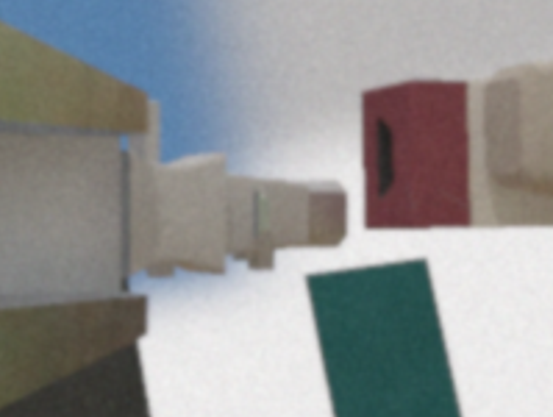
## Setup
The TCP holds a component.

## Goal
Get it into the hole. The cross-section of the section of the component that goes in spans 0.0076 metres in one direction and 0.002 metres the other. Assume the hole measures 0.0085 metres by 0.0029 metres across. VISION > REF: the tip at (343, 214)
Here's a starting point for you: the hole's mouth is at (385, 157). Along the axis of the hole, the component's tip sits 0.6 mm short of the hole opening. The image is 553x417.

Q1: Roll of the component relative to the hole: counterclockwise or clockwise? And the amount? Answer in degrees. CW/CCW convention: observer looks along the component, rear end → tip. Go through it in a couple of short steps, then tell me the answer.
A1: Across its tip, its midline runs from (343, 247) to (343, 180)
Matched to the hole, that would run from (344, 247) to (343, 180)
So it's rolled about 1° clockwise
Answer: clockwise, 1°

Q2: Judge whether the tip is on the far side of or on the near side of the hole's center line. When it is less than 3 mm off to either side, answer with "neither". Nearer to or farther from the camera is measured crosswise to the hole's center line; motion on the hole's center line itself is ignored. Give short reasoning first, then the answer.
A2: Tip at (343, 214), hole at (385, 157)
Gap along the axis ≈ 0.6 mm
Pushed straight in, it lands at (348, 214)
Its miss has a component of 36.5 px to the far side
Scale that way ≈ 5.33 px/mm
Offset = 36.5 / 5.33 = 6.8 mm
Answer: far side

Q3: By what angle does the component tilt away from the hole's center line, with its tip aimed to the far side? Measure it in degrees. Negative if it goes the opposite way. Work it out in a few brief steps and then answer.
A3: If it were straight, the component would be seen about 58° from end-on
It's seen about 57° from end-on
Its rear end leans 58 - 57 = 1° to the near side, so its tip points to the far side
Answer: +1

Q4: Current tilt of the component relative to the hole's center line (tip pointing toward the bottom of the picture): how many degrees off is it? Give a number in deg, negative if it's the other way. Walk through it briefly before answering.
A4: Tip at (343, 214)
30 mm back along its center line: (82, 214)
If it were straight, that would be at (80, 216)
The difference has a component of 3.0 px toward the top of the picture
At about 10.26 px/mm, that's 3.0 / 10.26 = 0.3 mm
Its rear end leans asin(0.3 / 30) = 1° that way, so its tip points toward the bottom of the picture
Answer: +1
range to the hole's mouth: 11.1 cm
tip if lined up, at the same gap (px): (380, 157)
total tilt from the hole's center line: 1°
